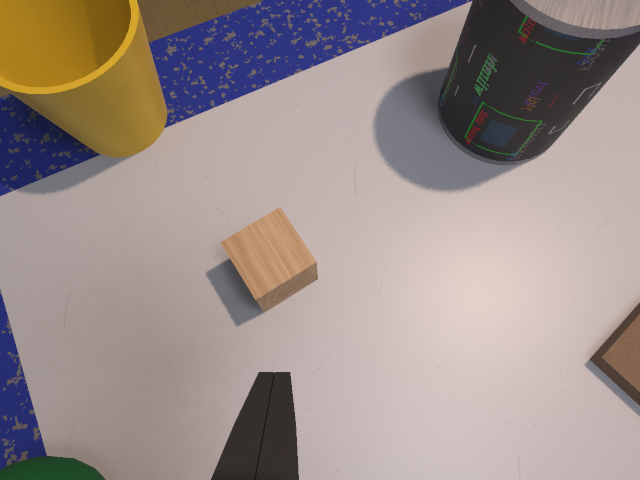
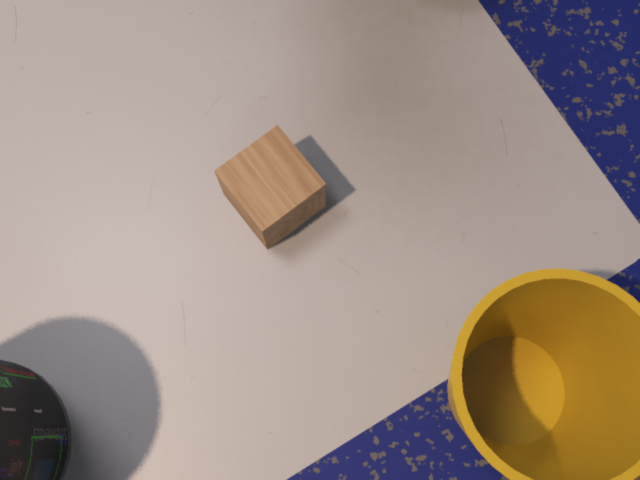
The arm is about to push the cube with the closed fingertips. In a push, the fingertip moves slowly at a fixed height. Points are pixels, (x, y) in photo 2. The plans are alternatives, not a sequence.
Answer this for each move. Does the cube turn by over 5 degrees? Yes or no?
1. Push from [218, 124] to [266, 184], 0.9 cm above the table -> No
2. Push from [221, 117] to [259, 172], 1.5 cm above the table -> No
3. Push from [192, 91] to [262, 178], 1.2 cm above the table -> No
